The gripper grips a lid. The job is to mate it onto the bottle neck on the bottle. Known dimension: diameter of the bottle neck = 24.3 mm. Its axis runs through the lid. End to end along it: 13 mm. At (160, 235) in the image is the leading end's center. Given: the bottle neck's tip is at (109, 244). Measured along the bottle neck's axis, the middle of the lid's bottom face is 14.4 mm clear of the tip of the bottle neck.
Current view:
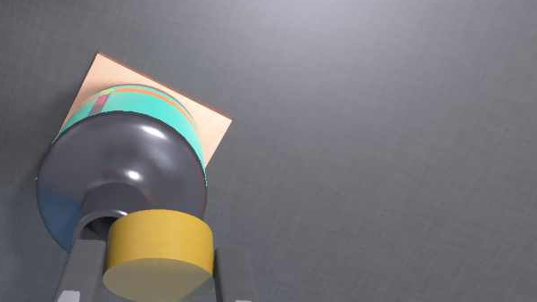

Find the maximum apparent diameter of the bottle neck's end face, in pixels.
74 px
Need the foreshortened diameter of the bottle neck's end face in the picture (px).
66 px
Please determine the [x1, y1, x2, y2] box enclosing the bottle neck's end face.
[72, 211, 145, 277]
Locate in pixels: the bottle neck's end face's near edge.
(114, 211)
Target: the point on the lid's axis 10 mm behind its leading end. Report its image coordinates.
(159, 272)
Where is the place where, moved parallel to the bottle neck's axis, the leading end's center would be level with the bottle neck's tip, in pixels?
(162, 207)
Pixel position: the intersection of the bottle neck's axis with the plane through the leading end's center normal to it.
(101, 276)
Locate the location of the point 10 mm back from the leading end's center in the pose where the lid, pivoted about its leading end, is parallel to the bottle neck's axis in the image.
(159, 258)
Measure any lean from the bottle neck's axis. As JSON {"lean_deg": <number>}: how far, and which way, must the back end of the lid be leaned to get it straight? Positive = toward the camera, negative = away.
{"lean_deg": 30}
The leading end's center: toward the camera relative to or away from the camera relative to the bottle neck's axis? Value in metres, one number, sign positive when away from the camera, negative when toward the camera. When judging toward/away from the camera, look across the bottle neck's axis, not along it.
-0.016
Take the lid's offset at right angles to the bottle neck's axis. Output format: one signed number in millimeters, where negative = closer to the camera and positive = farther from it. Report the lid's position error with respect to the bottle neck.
-16
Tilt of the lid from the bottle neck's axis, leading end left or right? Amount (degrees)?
Left, 4°
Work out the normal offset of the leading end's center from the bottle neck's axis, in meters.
0.021 m
